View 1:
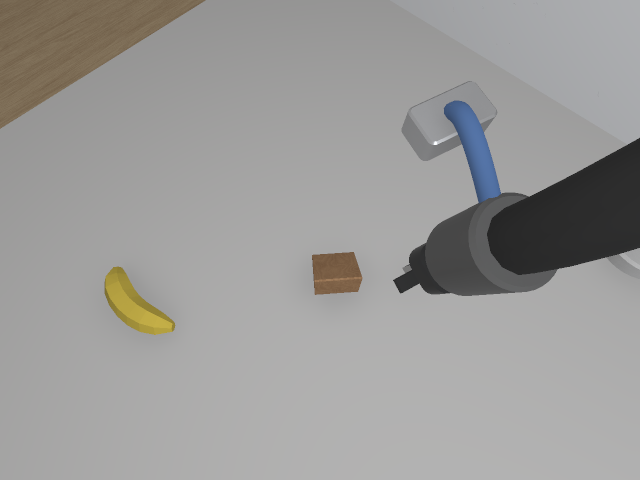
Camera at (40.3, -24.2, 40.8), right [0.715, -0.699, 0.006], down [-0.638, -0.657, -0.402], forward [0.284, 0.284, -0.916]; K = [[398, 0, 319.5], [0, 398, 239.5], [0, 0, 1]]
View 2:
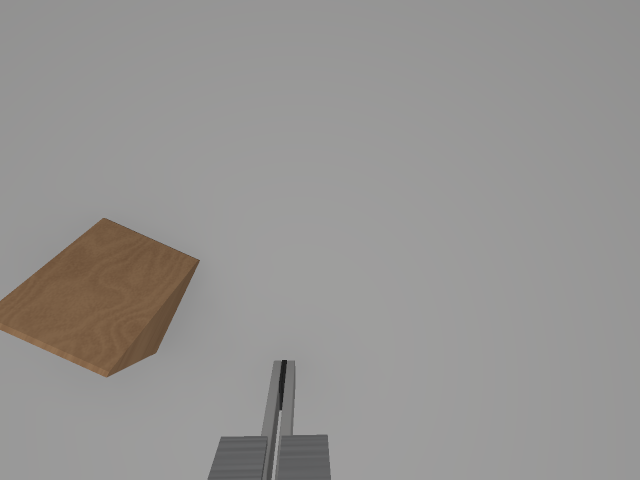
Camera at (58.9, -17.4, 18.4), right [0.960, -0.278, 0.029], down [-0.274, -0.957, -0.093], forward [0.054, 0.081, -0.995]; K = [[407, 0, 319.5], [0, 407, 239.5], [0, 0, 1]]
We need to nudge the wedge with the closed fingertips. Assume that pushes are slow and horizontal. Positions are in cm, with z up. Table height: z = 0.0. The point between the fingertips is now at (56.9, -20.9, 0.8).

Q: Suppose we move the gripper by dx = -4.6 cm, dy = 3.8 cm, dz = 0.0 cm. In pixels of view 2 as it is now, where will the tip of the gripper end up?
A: (154, 315)

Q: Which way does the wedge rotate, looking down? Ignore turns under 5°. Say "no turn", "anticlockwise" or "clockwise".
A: no turn

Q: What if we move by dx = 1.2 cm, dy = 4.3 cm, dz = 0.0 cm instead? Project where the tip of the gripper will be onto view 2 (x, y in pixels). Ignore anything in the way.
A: (283, 266)

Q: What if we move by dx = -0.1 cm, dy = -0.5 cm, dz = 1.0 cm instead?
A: (284, 391)

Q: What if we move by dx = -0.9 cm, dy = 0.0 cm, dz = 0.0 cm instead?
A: (264, 378)

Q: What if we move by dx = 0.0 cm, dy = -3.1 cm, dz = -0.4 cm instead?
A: (305, 442)

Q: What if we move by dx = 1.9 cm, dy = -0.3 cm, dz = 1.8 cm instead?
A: (332, 377)
